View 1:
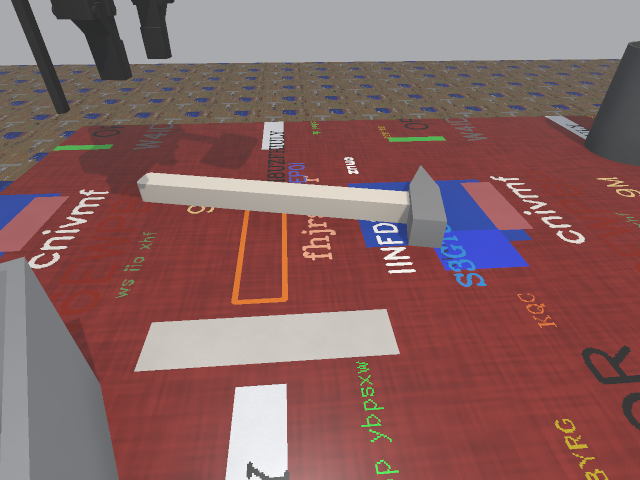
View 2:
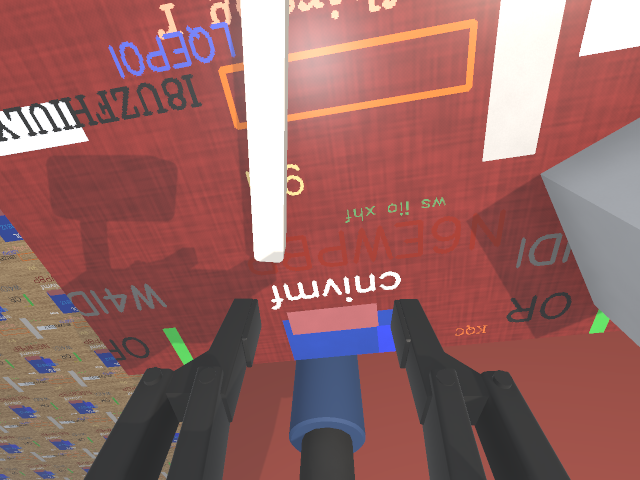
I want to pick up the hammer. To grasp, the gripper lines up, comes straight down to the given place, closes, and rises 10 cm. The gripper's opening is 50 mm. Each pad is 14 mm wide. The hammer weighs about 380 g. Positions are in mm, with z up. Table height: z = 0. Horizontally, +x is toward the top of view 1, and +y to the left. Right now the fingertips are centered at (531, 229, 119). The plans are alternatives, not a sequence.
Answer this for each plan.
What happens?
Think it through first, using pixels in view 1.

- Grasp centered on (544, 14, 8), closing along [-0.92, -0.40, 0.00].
Open fingertips: (423, 194) and (461, 223)
Their height above the table: 8 mm
Way in: a finger hits the hammer at (419, 180).
Answer: A finger hits the hammer on the way in.

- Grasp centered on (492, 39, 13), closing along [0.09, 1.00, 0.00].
Open fingertips: (390, 237) and (461, 242)
Their height above the table: 13 mm
Way in: clear.
Between the pads: nothing. They close 2 mm to the side of it.
Answer: The fingers miss it, and close on air.

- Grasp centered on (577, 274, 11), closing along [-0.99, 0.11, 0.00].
Open fingertips: (129, 198) and (157, 172)
Their height above the table: 11 mm
Way in: clear.
The fingers overlap it by 7 mm from their tips.
Width at the pads: 21 mm
Once gripped, the pads press on it head-on.
Weight: about 380 g
Center of mass: (400, 205), 225 mm horizontally from the middle of where it's gripped
That's more twist than the pads can resist.
Answer: It swings in the fingers, since they grip too far from its center of mass.

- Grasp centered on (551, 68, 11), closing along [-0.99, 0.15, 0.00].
Open fingertips: (374, 216) and (376, 186)
Their height above the table: 11 mm
Way in: clear.
The fingers overlap it by 7 mm from their tips.
Width at the pads: 21 mm
Once gripped, the pads press on it head-on.
Weight: about 380 g
Center of mass: (400, 205), 21 mm horizontally from the middle of where it's gripped
The pads can hold that.
Answer: It's held firmly, and lifts cleanly.

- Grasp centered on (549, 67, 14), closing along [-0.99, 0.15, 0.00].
Open fingertips: (377, 214) and (378, 184)
Their height above the table: 14 mm
Way in: clear.
The fingers overlap it by 4 mm from their tips.
Width at the pads: 21 mm
Once gripped, the pads press on it head-on.
Weight: about 380 g
Center of mass: (400, 205), 18 mm horizontally from the middle of where it's gripped
The pads can hold that.
Answer: It's held firmly, and lifts cleanly.

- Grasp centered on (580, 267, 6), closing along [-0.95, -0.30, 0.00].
Open fingertips: (154, 176) and (152, 201)
Their height above the table: 6 mm
Way in: clear.
The fingers overlap it by 12 mm from their tips.
Width at the pads: 25 mm
Once gripped, the pads press on it about 15° from head-on.
Weight: about 380 g
Center of mass: (400, 205), 219 mm horizontally from the middle of where it's gripped
That's more twist than the pads can resist.
Answer: It swings in the fingers, since they grip too far from its center of mass.

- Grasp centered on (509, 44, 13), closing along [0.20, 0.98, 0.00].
Open fingertips: (381, 222) and (449, 230)
Their height above the table: 13 mm
Way in: clear.
The fingers overlap it by 11 mm from their tips.
Width at the pads: 24 mm
Once gripped, the pads press on it head-on.
Weight: about 380 g
Center of mass: (400, 205), 38 mm horizontally from the middle of where it's gripped
The pads can hold that.
Answer: It's held firmly, and lifts cleanly.

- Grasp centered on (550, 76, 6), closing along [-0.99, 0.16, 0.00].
Open fingertips: (363, 222) and (367, 192)
Their height above the table: 6 mm
Way in: clear.
The fingers overlap it by 12 mm from their tips.
Width at the pads: 20 mm
Once gripped, the pads press on it head-on.
Weight: about 380 g
Center of mass: (400, 205), 28 mm horizontally from the middle of where it's gripped
The pads can hold that.
Answer: It's held firmly, and lifts cleanly.
